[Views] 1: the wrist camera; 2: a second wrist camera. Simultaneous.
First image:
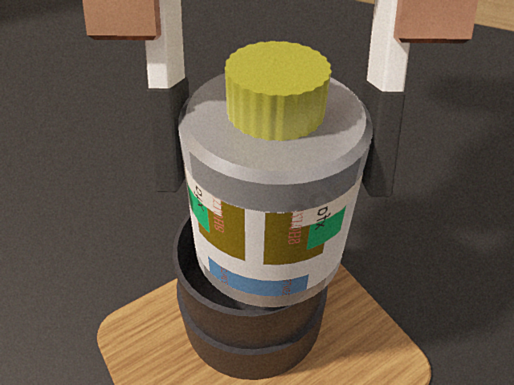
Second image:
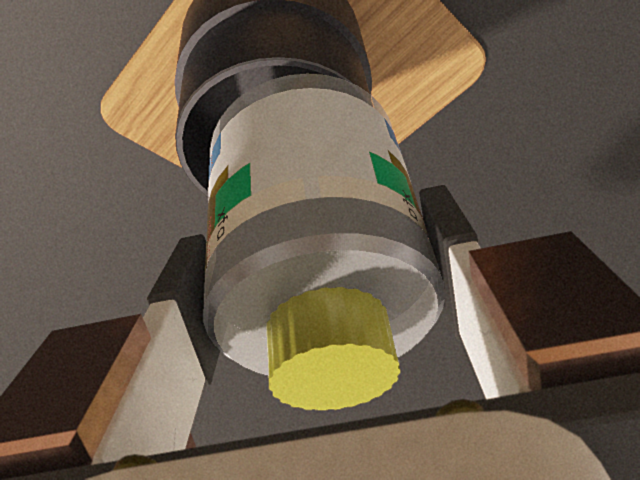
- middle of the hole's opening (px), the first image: [250, 243]
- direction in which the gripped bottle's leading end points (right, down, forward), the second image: [-0.11, -0.73, 0.67]

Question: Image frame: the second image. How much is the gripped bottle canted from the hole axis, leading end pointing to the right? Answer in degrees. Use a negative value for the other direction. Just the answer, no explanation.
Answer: -1.0

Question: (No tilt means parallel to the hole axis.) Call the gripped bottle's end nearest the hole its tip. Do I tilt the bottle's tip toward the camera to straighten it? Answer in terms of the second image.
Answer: Yes.

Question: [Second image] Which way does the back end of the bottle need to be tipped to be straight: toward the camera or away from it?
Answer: The back end needs to be tipped away from the camera.

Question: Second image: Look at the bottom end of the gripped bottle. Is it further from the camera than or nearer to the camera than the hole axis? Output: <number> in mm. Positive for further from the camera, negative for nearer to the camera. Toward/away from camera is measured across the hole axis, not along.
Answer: 0.6
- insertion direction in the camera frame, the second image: [-0.09, -0.76, 0.65]

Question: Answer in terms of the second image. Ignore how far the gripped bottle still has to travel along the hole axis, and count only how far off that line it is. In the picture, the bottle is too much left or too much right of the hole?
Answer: Too much right

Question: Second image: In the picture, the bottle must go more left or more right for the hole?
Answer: More left
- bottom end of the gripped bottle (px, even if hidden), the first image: [268, 246]
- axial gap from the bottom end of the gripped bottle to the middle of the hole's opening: 1.0 mm
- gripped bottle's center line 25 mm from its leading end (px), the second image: [312, 218]
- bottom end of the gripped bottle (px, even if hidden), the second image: [303, 151]
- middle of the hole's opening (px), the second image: [278, 149]
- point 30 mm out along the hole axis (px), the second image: [284, 235]
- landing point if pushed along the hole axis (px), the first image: [268, 247]
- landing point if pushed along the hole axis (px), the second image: [303, 149]
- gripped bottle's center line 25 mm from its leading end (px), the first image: [271, 194]
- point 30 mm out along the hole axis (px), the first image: [248, 181]
